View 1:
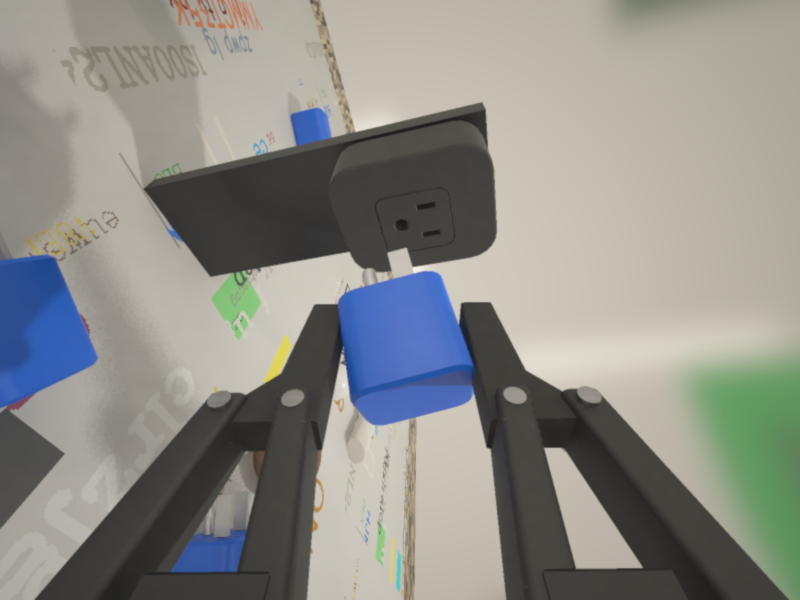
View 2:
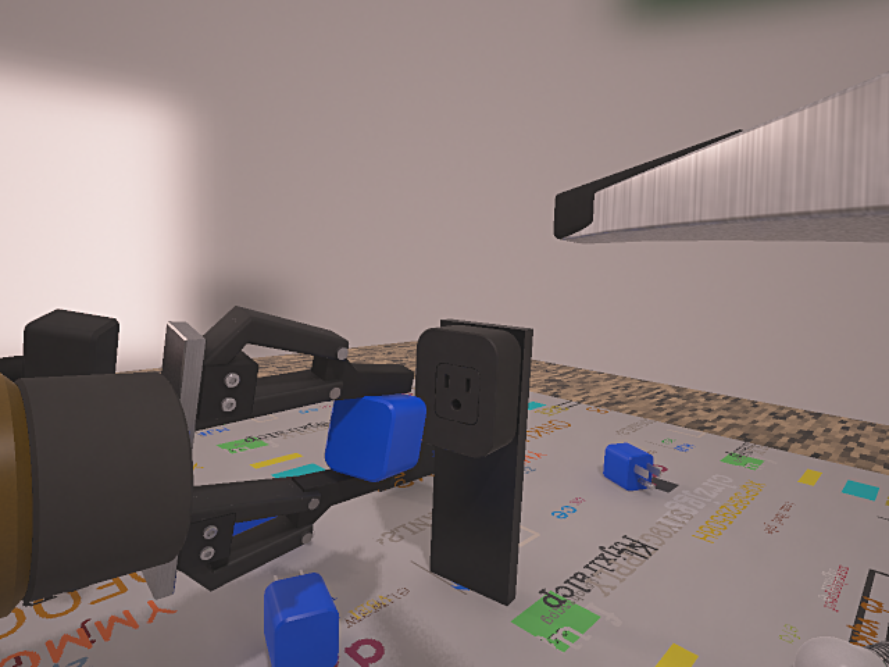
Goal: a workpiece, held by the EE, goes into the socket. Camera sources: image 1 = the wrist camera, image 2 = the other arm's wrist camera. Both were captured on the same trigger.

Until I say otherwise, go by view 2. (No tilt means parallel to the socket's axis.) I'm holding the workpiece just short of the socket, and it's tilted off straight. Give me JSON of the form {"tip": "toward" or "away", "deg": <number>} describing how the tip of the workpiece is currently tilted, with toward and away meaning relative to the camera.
{"tip": "away", "deg": 16}

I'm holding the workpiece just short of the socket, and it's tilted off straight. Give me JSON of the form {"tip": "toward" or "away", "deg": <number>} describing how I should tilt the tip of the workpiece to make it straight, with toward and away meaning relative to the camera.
{"tip": "toward", "deg": 16}

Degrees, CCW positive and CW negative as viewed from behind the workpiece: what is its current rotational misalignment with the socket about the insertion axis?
-3°

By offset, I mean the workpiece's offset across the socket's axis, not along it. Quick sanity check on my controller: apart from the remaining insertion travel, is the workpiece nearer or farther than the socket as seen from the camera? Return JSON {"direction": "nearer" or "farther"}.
{"direction": "farther"}

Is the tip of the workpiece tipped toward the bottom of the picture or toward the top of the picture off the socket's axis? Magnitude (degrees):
Down, 3°

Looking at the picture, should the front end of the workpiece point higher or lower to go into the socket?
higher

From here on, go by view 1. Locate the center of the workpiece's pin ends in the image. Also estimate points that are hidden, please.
(385, 267)

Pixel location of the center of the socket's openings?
(415, 222)

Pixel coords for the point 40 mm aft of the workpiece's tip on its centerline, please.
(411, 376)

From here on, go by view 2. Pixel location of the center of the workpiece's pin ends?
(409, 425)

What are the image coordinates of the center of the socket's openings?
(456, 393)

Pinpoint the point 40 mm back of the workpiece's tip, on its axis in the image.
(366, 434)

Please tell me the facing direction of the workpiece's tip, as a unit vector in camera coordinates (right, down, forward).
[0.36, 0.07, 0.93]

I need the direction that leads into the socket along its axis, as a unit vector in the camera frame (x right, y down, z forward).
[0.57, -0.08, 0.81]

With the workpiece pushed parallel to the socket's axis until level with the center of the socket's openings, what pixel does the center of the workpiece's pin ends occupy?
(448, 411)

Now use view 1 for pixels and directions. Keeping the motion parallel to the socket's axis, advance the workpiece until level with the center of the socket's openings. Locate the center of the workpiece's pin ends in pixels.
(388, 218)

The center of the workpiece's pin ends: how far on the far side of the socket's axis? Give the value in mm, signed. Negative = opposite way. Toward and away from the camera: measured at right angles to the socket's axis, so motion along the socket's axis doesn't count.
-2.0

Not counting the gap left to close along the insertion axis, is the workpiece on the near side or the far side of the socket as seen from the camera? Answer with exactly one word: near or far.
near

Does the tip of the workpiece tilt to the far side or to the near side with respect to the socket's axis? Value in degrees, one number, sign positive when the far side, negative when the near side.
-10

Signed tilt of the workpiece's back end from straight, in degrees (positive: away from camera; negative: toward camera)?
+10°

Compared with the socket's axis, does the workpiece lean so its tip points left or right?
Left

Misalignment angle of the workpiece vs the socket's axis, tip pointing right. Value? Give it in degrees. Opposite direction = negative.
-13
